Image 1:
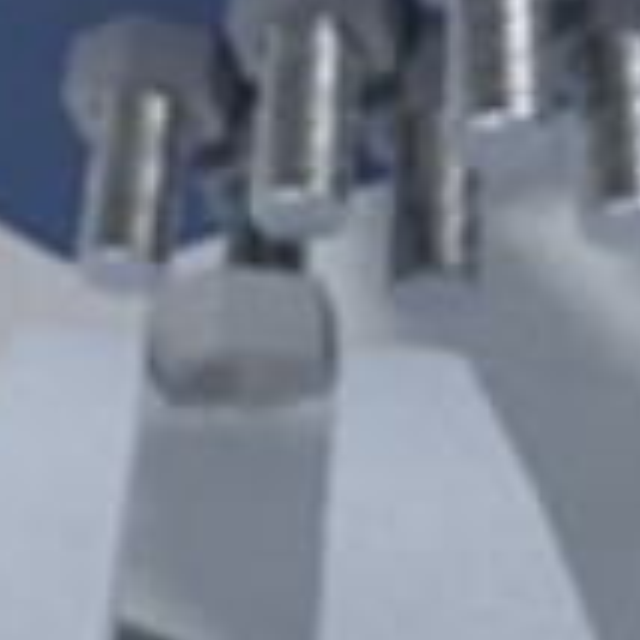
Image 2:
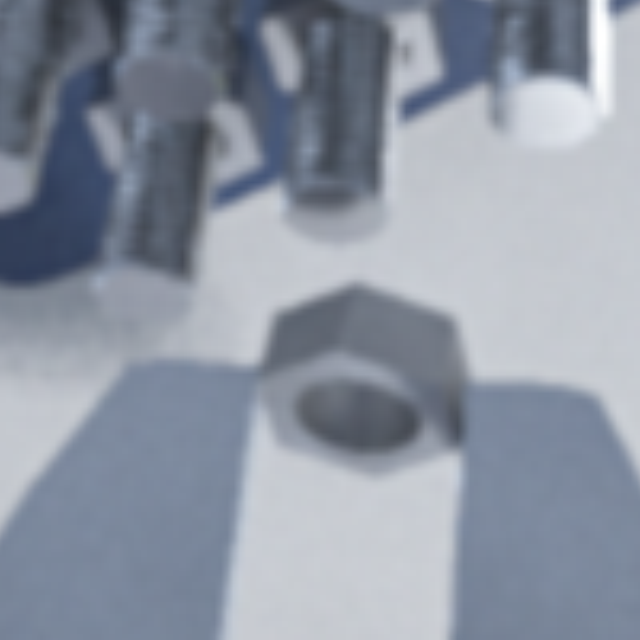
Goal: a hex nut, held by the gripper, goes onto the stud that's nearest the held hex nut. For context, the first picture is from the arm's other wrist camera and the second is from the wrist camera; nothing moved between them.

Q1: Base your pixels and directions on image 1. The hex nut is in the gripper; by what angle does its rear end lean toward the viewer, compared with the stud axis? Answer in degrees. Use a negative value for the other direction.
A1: -4
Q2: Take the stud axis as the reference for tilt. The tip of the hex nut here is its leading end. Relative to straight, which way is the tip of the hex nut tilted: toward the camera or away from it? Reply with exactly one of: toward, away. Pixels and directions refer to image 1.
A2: toward
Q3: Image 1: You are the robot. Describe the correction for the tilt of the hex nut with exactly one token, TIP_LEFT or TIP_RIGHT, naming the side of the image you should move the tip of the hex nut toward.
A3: TIP_RIGHT
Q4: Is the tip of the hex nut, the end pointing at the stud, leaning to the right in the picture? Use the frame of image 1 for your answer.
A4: No
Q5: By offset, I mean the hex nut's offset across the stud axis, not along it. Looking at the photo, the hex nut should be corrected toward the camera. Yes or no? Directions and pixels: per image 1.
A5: No
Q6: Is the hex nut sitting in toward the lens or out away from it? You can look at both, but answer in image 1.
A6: in
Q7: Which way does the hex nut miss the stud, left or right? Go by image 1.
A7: left
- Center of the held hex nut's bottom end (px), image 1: (241, 300)
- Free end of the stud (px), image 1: (299, 219)
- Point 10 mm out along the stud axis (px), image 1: (287, 368)
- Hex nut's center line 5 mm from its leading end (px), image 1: (244, 380)
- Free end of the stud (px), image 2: (333, 215)
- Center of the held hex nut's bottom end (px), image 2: (374, 344)
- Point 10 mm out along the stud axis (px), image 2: (315, 362)
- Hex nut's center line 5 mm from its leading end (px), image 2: (357, 415)
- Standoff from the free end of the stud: 6.9 mm
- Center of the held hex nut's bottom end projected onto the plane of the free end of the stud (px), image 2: (384, 244)
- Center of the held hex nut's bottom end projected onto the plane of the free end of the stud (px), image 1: (251, 197)
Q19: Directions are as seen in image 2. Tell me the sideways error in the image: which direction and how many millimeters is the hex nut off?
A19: Right, 2.9 mm
